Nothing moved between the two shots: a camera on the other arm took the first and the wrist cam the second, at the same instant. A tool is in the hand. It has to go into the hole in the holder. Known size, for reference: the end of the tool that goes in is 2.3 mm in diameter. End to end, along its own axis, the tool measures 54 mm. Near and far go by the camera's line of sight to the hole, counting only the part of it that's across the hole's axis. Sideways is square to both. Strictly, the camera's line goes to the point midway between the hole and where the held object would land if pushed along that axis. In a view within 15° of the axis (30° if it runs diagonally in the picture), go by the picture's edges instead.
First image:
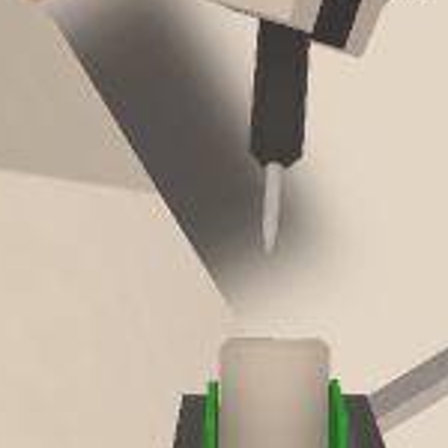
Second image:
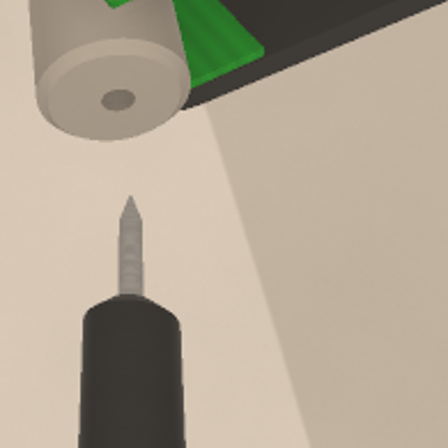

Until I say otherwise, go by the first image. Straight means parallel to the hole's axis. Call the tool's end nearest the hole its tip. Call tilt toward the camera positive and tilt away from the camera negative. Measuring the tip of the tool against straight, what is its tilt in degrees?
+6.2°

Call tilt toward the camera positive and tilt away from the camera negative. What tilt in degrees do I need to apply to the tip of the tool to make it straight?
-6.2°

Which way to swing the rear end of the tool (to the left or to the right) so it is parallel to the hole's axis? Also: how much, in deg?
Left, 2.9°

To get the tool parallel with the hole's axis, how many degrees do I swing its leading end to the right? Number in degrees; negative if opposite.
2.9

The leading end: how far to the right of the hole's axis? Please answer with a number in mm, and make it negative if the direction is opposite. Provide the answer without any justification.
-1.3

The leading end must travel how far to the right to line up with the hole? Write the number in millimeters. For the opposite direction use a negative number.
1.3

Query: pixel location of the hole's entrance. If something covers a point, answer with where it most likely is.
(274, 338)

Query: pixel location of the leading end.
(268, 253)

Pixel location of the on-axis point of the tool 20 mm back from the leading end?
(277, 132)

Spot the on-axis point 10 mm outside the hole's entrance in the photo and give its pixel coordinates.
(275, 274)

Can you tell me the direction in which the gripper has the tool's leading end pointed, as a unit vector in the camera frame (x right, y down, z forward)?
[-0.08, 0.98, -0.15]

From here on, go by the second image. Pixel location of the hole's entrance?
(118, 100)

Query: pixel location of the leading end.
(130, 196)

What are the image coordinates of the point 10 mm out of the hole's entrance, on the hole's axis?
(128, 165)

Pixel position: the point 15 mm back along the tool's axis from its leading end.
(130, 313)

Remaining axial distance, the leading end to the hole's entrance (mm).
13.3 mm

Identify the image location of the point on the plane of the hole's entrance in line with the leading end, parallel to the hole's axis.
(116, 108)

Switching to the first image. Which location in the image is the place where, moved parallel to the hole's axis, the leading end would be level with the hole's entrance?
(266, 338)

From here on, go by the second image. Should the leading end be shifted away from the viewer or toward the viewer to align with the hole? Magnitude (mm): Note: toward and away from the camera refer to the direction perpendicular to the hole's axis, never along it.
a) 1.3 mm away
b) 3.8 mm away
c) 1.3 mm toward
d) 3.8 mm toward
c

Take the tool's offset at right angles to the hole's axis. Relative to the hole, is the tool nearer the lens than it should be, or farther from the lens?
Farther
